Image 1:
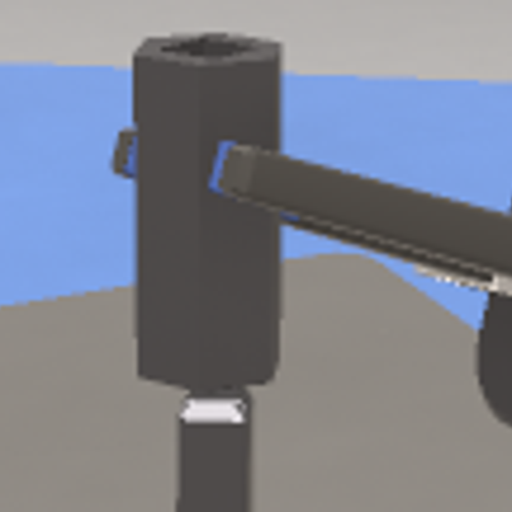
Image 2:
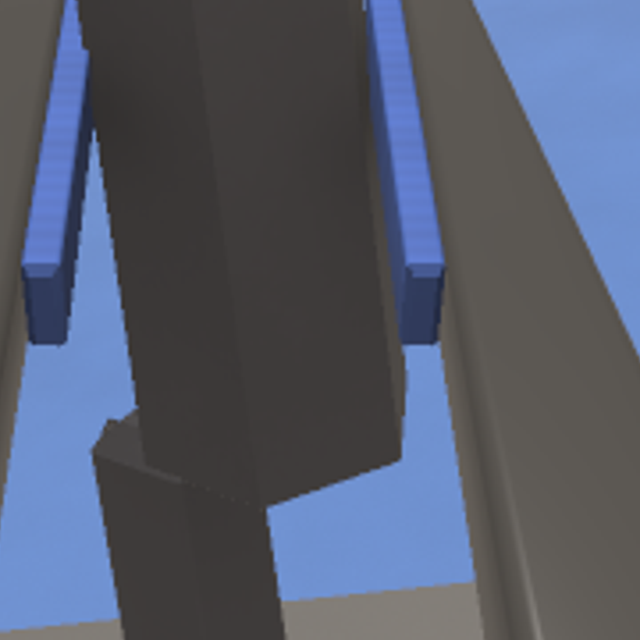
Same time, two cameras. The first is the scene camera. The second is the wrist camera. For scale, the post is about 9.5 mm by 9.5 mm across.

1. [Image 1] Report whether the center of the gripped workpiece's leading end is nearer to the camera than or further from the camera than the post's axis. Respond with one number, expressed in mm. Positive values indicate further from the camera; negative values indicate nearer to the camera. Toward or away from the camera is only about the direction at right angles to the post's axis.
+9.7

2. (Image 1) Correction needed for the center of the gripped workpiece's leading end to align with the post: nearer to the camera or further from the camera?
nearer

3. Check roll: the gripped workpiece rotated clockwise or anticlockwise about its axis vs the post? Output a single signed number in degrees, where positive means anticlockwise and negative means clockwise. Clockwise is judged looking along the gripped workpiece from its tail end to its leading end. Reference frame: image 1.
-31

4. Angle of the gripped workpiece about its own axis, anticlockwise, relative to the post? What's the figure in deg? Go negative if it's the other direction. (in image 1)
-31

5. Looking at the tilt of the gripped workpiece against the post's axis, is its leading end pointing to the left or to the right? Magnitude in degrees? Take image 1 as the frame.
right, 1°
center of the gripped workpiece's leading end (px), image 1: [209, 368]
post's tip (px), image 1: [216, 394]
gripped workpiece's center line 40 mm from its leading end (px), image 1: [209, 85]
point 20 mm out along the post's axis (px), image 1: [218, 252]
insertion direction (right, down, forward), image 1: [-0.03, 0.94, 0.33]
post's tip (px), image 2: [168, 411]
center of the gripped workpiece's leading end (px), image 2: [280, 424]
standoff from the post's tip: 0.3 mm
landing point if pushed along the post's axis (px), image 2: [281, 428]
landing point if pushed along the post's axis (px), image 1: [209, 370]

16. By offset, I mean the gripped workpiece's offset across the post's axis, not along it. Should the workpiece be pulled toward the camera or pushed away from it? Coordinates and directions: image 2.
pushed

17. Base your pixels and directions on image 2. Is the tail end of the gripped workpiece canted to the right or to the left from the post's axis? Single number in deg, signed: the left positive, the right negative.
-1
